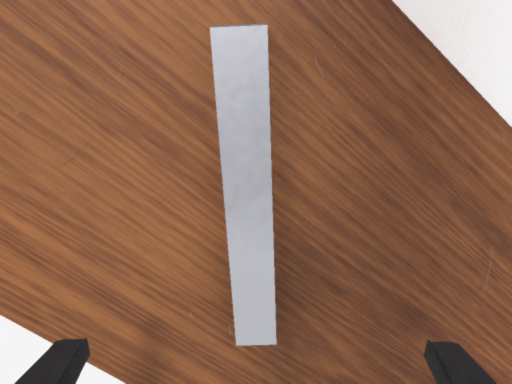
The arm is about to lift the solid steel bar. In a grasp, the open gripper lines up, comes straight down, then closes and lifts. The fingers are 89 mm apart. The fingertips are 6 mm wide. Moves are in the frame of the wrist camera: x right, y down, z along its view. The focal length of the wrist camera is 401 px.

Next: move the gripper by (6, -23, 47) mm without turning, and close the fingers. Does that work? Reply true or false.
true

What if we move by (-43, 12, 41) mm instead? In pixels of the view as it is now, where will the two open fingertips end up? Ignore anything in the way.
(18, 335) and (260, 337)

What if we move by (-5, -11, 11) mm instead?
(89, 294) and (393, 296)

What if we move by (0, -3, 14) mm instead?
(108, 317) and (405, 319)

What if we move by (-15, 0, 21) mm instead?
(69, 321) and (349, 323)
